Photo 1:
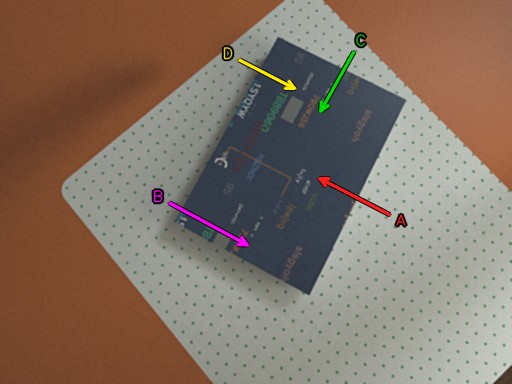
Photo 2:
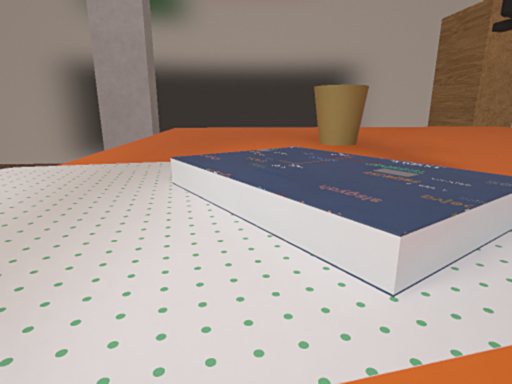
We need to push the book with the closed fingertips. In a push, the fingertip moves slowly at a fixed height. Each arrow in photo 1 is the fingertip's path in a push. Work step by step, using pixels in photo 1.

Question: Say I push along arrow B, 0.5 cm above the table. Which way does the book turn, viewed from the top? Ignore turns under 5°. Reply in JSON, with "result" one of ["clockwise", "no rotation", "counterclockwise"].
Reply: Center of mass: [291, 162]
Path: [169, 203] to [246, 244]
Looking along the push, its line passes 8.6 cm right of the center of mass.
Pushing on the right turns it counterclockwise.
Answer: {"result": "counterclockwise"}
